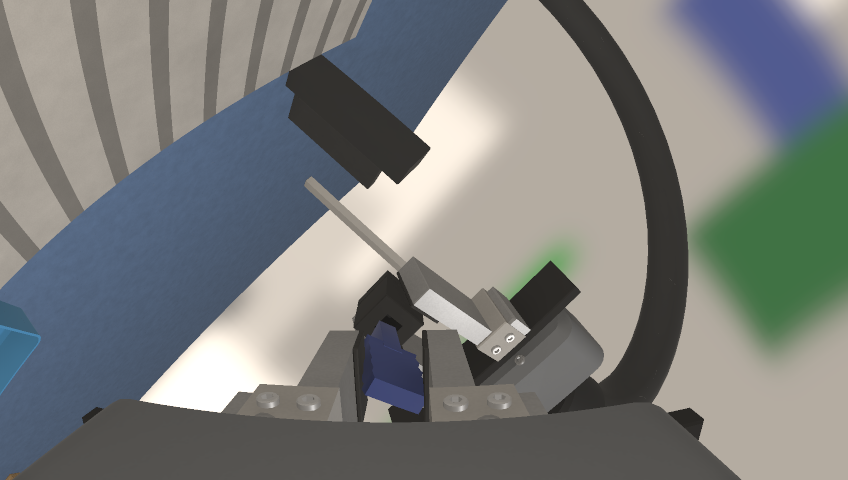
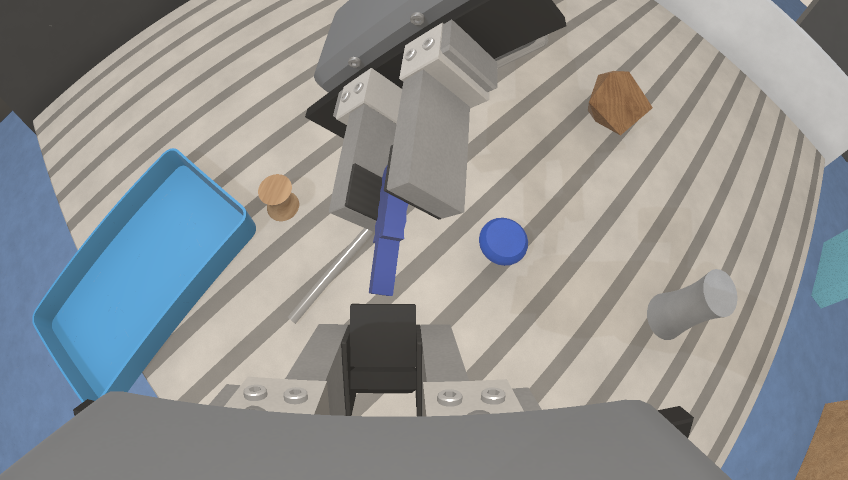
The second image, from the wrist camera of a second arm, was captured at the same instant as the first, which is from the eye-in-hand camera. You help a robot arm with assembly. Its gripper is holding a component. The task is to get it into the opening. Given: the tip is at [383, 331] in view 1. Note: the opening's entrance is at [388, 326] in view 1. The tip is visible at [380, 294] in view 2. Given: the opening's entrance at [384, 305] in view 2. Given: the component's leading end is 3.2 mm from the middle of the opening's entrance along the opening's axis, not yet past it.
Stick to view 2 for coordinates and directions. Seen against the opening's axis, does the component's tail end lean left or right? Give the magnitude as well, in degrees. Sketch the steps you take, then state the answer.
Tip at [380, 294]
20 mm back along its center line: [388, 230]
If it were straight, that would be at [380, 230]
The difference has a component of 8.1 px right
At about 3.24 px/mm, that's 8.1 / 3.24 = 2.5 mm
Its tail end leans asin(2.5 / 20) = 7° that way, so its tip points left
=> Right, 7°
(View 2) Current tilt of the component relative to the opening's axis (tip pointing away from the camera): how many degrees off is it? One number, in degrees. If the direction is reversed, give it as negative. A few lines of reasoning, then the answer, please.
Tip at [380, 294]
20 mm back along its center line: [388, 230]
If it were straight, that would be at [380, 230]
The difference has a component of 0.7 px towards the camera
At about 0.72 px/mm, that's 0.7 / 0.72 = 1.0 mm
Its tail end leans asin(1.0 / 20) = 3° that way, so its tip points away from the camera
=> 3
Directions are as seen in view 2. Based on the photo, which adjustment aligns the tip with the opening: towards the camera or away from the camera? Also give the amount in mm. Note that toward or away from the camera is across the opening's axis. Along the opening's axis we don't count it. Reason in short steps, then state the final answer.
View 2: tip at [380, 294], opening at [384, 305]
View 1: tip at [383, 331], opening at [388, 326]
Let g be the gap along the axis, d the offset away from view 2's camera, and s the offset to the right in view 2
s ≈ -1.2 mm
In view 2 it looks 3.1 mm out along the axis: 1.0 g - 0.04 d = 3.1
In view 1 it looks -1.8 mm across the axis (right is positive): -0.8 d + 0.6 s = -1.8
Solving: g = 3.2 mm, d = 1.4 mm
=> Towards, 1.4 mm
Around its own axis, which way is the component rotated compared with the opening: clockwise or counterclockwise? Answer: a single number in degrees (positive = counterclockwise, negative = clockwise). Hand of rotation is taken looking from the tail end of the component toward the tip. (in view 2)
14
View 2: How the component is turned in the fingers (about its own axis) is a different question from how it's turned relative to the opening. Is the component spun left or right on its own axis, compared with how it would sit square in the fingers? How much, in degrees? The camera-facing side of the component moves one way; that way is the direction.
Left, 30°
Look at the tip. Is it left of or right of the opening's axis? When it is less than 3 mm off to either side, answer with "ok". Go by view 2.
ok
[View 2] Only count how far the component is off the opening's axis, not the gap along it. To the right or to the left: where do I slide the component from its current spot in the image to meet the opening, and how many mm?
To the right, 1.2 mm
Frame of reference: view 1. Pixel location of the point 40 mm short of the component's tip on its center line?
[396, 393]
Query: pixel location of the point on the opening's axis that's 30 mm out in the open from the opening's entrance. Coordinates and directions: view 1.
[386, 374]
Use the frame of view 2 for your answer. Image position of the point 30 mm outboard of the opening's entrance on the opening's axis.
[384, 207]
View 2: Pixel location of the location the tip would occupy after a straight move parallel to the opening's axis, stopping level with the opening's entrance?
[380, 305]
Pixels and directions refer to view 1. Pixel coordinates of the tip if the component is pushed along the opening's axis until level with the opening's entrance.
[383, 326]
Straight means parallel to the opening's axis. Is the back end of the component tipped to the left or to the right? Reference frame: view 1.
right
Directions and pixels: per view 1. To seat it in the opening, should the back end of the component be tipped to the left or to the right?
left
